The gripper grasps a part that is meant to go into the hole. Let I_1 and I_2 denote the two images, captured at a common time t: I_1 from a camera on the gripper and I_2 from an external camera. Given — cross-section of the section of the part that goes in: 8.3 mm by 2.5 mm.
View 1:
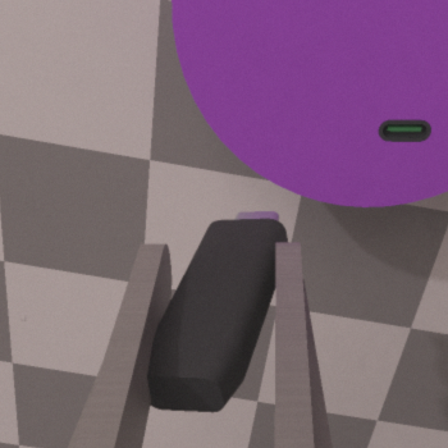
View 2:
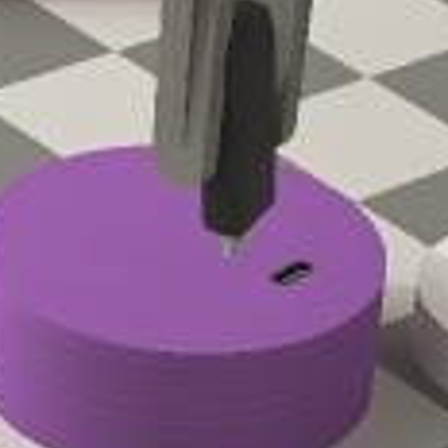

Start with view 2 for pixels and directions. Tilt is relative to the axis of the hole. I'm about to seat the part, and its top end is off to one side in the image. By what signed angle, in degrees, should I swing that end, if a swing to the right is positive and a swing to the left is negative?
4°
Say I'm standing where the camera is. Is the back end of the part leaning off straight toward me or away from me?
Toward
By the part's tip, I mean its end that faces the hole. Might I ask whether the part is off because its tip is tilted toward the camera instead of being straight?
No
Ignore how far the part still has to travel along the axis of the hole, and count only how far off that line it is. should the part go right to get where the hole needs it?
yes
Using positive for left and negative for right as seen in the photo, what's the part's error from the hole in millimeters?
+9.8 mm
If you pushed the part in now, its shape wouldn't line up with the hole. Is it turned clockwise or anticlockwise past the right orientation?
It's turned anticlockwise past it.
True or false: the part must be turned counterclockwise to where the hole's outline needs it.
False
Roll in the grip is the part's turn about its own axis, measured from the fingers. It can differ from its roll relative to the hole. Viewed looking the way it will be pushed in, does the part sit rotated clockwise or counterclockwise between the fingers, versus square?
counterclockwise
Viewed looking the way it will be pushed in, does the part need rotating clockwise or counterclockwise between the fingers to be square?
clockwise
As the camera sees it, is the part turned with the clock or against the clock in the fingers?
against
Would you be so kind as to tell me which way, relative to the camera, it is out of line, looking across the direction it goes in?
Toward the camera
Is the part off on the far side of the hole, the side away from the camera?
No
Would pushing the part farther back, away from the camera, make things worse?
No
